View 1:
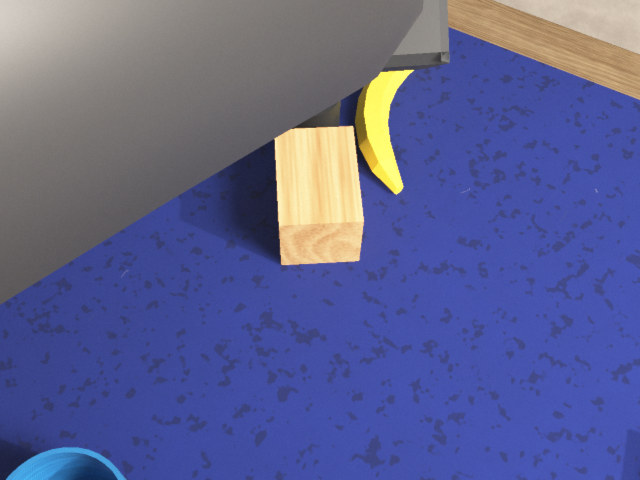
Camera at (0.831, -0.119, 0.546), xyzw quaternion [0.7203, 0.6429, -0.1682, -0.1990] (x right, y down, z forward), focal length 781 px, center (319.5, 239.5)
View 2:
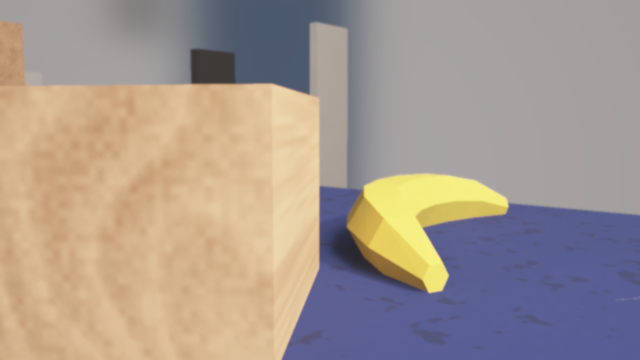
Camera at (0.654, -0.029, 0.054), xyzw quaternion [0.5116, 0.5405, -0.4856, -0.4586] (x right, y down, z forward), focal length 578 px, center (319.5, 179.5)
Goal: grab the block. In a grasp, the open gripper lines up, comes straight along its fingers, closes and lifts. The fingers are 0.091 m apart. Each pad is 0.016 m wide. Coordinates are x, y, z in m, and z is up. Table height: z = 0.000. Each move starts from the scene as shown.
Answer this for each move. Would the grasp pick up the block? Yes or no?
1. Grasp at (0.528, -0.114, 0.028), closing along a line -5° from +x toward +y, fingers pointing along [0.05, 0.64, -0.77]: No
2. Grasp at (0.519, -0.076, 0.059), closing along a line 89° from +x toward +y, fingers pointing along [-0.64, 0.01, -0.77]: Yes
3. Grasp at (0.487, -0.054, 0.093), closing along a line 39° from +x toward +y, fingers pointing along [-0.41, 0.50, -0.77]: No
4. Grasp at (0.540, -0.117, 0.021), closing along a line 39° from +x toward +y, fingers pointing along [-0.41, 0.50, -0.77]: No
